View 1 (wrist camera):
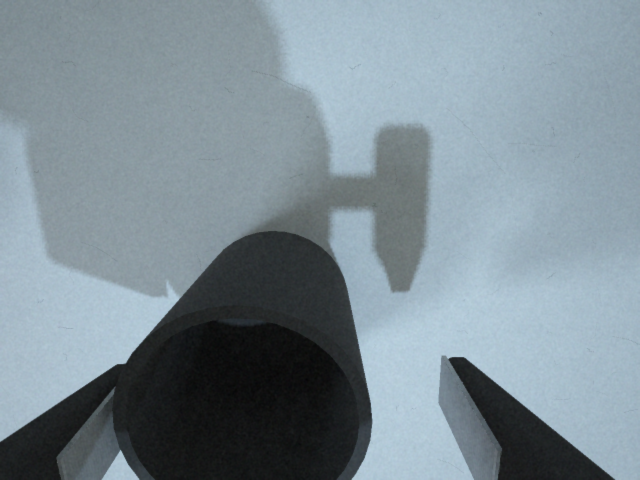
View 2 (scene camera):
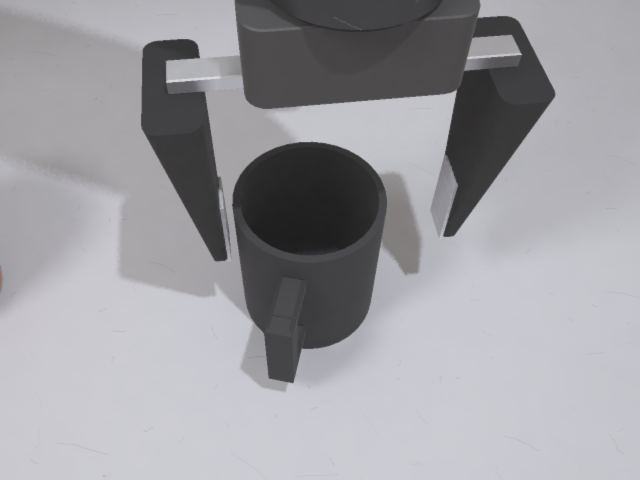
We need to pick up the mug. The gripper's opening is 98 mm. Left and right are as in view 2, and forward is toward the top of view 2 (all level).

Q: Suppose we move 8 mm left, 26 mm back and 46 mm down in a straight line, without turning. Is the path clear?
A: Yes
